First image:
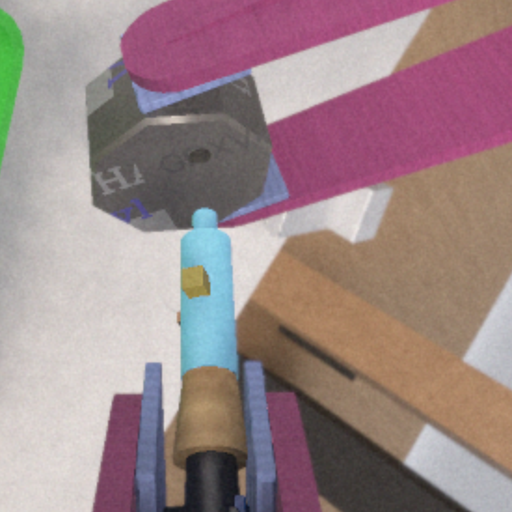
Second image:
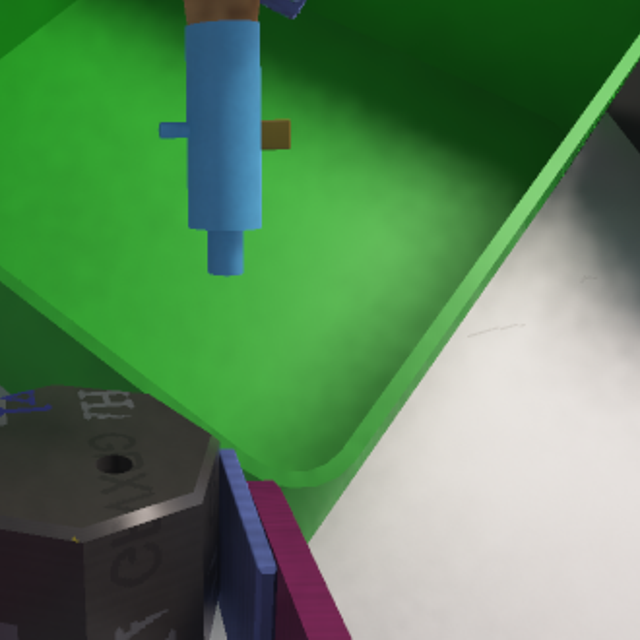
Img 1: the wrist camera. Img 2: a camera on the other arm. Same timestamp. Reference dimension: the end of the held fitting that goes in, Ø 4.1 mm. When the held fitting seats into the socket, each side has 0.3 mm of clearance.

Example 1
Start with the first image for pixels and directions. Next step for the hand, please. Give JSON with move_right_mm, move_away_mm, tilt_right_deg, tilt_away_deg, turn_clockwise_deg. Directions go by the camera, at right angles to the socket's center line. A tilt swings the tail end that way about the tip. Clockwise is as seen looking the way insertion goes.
{"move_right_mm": 1.1, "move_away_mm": 13.6, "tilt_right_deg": 7, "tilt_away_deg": 0, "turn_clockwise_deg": 0}
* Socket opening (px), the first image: [199, 156]
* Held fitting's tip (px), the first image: [204, 215]
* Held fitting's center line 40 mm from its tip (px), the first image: [211, 458]
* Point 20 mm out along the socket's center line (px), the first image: [215, 239]
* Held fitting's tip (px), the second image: [225, 273]
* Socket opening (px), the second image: [114, 464]
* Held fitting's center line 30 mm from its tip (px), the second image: [222, 13]
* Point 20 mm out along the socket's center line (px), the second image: [108, 307]
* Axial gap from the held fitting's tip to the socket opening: 23.9 mm
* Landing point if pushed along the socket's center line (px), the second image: [227, 464]
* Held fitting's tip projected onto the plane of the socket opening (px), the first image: [186, 112]
